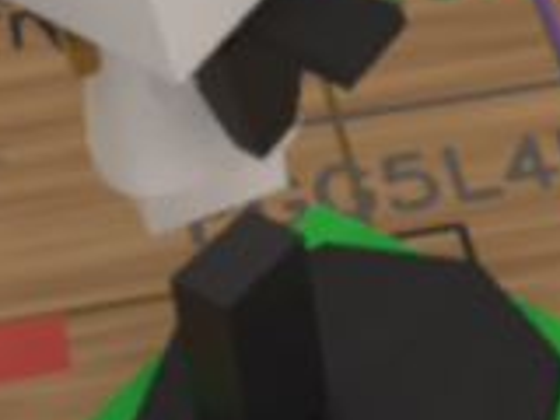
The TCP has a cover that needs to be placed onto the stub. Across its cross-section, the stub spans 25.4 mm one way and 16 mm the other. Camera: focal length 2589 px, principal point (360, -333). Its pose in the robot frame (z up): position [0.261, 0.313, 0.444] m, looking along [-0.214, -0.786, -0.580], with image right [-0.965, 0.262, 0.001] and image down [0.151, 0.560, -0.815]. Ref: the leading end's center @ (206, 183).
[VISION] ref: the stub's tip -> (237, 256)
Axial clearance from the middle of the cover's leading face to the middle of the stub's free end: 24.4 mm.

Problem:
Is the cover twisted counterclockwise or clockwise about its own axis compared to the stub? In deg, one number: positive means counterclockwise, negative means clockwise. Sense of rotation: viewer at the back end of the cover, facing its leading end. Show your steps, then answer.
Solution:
Across its leading end, its midline runs from (137, 208) to (274, 158)
Matched to the stub, that would run from (157, 226) to (253, 141)
So it's rolled about 30° clockwise
Answer: -30

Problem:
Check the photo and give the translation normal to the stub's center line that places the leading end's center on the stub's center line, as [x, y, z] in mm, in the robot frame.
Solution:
[-4.2, -3.2, 0.0]

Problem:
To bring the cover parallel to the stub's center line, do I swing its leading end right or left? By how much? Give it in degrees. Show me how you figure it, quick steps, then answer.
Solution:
Leading end at (206, 183)
20 mm back along its center line: (188, 105)
If it were straight, that would be at (193, 108)
The difference has a component of 4.5 px left
At about 5.03 px/mm, that's 4.5 / 5.03 = 0.9 mm
Its back end leans asin(0.9 / 20) = 3° that way, so its leading end points right
Answer: 3° left

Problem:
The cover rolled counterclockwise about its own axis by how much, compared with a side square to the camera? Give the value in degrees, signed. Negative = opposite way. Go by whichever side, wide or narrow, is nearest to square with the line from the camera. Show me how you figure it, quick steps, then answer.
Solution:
Across its leading end, its midline runs from (137, 208) to (274, 158)
Square to the camera, that would run from (134, 201) to (277, 165)
So it's rolled about 10° counterclockwise
Answer: 10

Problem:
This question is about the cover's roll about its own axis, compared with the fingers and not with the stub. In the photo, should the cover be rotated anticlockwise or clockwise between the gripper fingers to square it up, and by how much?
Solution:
It should be rotated 30° anticlockwise between the fingers.

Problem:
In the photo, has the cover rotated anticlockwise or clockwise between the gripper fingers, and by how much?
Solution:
It has rotated 30° clockwise between the fingers.

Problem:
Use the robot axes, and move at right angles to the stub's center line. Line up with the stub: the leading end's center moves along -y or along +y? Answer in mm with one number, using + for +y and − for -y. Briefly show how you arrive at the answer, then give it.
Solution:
Move right ≈ 3.8 mm, along [-0.99, 0.10, 0.08]
Move to the far side ≈ 3.6 mm, along [-0.10, -0.99, -0.09]
y: 3.8 × 0.1 + 3.6 × -0.99 = -3.2 mm
Answer: -3.2

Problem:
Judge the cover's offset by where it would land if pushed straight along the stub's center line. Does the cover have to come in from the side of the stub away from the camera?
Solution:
No

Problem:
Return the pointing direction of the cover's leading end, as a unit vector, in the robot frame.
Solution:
[-0.11, 0.16, -0.98]

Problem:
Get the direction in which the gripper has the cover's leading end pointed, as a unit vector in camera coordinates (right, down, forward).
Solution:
[0.15, 0.87, 0.47]

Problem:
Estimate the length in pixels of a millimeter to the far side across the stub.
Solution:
3.3

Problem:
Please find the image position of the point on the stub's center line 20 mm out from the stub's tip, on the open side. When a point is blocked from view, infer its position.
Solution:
(225, 184)

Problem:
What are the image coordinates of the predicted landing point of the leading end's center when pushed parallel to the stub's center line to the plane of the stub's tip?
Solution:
(221, 271)
